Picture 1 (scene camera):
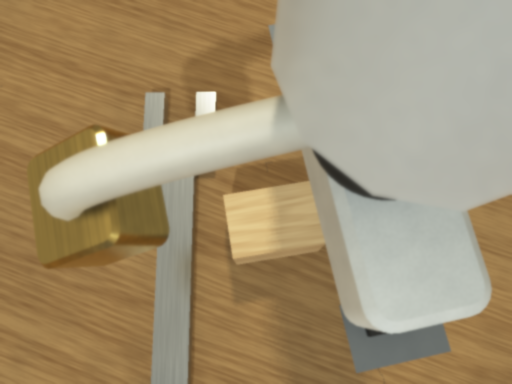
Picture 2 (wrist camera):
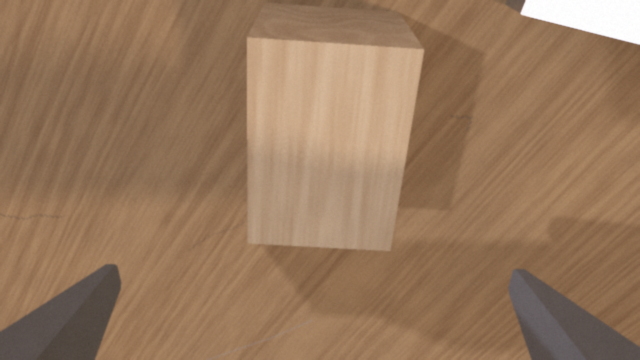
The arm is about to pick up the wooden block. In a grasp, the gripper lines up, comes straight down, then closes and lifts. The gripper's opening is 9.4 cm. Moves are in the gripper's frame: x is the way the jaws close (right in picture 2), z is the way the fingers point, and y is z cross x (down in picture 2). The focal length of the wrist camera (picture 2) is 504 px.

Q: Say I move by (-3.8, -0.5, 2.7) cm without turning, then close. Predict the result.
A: A finger hits the wooden block on the way in.
